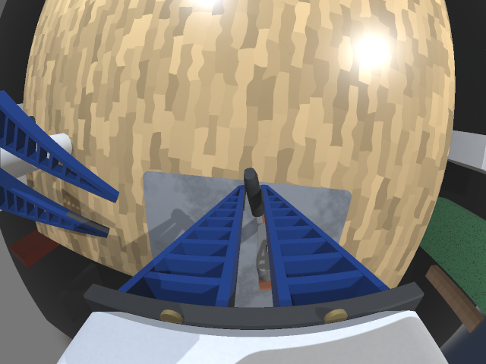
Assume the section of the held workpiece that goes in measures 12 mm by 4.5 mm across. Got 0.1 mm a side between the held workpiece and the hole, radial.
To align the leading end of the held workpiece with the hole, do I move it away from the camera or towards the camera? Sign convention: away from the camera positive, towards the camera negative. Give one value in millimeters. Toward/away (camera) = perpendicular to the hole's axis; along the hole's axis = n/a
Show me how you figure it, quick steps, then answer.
Tip at (259,217), hole at (268,247)
Gap along the axis ≈ 38.5 mm
Pushed straight in, it lands at (266,252)
Its miss has a component of 4.5 px towards the camera
Scale that way ≈ 0.57 px/mm
Offset = 4.5 / 0.57 = 7.9 mm
Answer: 7.9

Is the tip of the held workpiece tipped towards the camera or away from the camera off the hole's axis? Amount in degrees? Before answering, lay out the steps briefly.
If it were straight, the held workpiece would be seen about 65° from end-on
It's seen about 37° from end-on
Its back end leans 65 - 37 = 28° towards the camera, so its tip points away from the camera
Answer: away, 28 deg

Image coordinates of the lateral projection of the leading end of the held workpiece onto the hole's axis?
(261,213)
